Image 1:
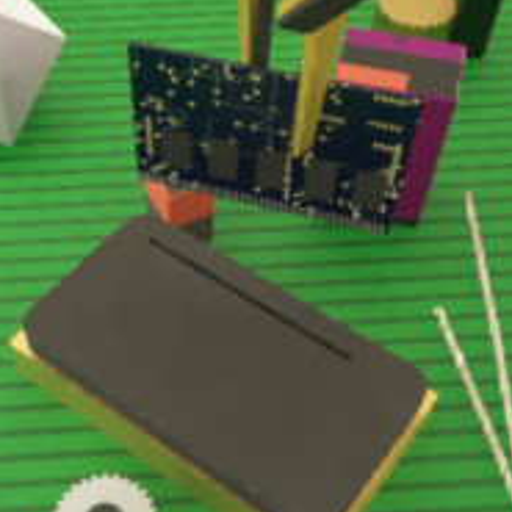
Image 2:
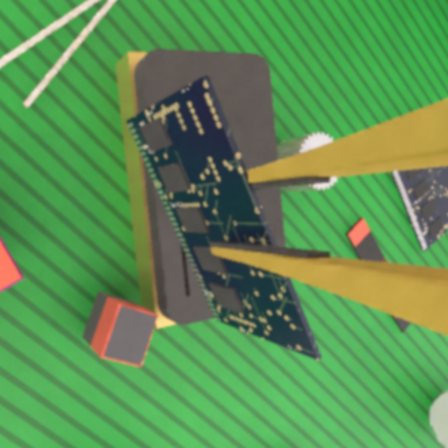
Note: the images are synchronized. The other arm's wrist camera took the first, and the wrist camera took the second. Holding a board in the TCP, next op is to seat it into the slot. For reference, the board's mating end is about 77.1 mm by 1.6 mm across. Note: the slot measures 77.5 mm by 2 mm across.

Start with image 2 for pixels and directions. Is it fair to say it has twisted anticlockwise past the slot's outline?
Yes
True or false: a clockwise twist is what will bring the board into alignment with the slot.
True
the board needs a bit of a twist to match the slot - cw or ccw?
cw
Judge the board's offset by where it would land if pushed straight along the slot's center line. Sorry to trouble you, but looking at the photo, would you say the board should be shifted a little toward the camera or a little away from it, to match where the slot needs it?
away
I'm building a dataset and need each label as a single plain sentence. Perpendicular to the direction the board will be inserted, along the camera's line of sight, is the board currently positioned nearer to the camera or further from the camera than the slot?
It is positioned nearer to the camera.
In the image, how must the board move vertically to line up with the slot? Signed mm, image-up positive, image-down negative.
+7.8 mm
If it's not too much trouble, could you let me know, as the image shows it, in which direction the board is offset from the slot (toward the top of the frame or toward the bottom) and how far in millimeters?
Toward the bottom of the frame, 7.8 mm
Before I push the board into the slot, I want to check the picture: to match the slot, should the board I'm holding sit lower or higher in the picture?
higher
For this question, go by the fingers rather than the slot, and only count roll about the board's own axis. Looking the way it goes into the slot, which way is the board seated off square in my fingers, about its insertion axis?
Counterclockwise
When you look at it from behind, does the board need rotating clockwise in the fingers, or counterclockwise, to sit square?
clockwise
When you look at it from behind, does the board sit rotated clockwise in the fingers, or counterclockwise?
counterclockwise
